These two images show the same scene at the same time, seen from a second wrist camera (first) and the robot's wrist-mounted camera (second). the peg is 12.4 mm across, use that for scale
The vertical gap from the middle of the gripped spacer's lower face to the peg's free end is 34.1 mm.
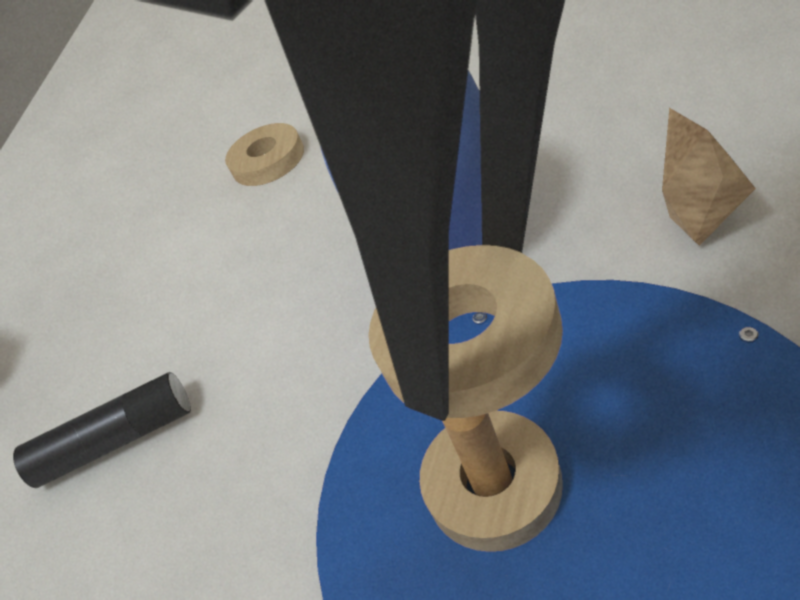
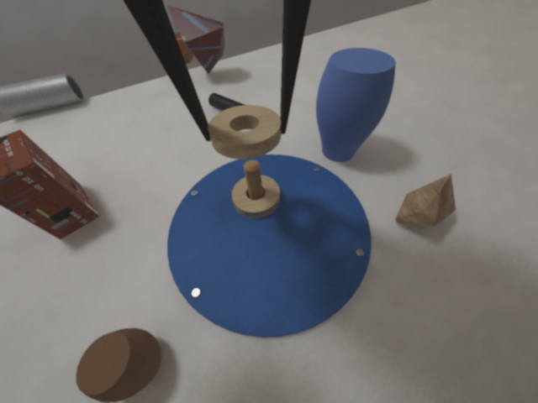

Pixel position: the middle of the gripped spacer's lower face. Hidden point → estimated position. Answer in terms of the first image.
(469, 340)
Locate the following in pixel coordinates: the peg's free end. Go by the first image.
(463, 411)
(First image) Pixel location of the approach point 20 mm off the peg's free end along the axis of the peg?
(445, 368)
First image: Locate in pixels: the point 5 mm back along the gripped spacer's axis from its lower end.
(464, 326)
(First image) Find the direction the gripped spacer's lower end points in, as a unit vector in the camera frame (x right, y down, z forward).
[0.32, 0.66, 0.68]
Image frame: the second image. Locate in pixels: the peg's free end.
(251, 165)
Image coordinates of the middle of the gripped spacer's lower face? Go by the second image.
(246, 137)
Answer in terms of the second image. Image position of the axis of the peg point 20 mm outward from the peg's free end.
(248, 144)
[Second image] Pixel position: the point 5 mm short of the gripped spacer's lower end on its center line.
(245, 130)
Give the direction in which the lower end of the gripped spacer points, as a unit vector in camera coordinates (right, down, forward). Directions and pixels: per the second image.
[0.05, 0.65, 0.75]
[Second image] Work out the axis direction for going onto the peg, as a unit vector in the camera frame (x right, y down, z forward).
[0.04, 0.62, 0.78]
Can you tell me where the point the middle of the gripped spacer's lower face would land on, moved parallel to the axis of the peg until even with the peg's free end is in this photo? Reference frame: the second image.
(252, 175)
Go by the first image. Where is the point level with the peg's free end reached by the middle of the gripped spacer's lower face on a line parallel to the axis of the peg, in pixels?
(498, 420)
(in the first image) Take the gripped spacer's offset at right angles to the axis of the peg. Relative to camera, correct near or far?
Far
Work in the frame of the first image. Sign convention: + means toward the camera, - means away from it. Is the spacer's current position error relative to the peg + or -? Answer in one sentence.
The error is +.
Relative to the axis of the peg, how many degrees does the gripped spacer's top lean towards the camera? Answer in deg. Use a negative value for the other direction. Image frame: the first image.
-2
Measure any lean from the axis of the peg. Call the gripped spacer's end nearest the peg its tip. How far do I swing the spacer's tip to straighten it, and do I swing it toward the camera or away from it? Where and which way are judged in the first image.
2°, away from the camera
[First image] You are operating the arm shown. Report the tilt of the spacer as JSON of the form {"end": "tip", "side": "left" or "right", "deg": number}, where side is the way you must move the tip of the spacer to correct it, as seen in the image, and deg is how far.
{"end": "tip", "side": "left", "deg": 2}
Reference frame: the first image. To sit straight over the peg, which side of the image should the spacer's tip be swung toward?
Left
